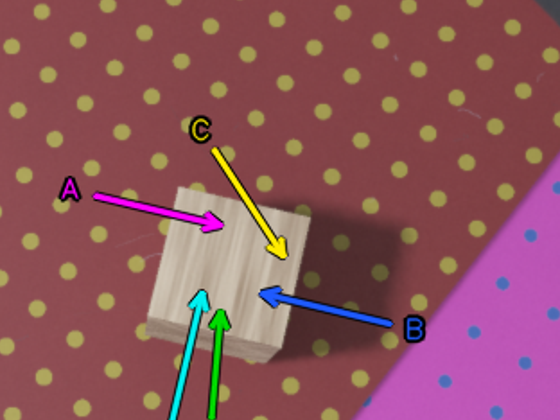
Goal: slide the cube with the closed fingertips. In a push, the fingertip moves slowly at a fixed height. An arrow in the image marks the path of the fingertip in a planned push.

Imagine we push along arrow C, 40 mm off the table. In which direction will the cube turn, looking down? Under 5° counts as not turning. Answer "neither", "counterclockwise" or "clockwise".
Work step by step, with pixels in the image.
The push goes from (214, 150) to (283, 255).
In the image, it goes mostly down.
The center of mass is at (223, 279). Projected to the push's height, it's at (228, 269).
The push's line passes right of the center of mass.
Pushing down, right of the center of mass, turns it clockwise.
Answer: clockwise
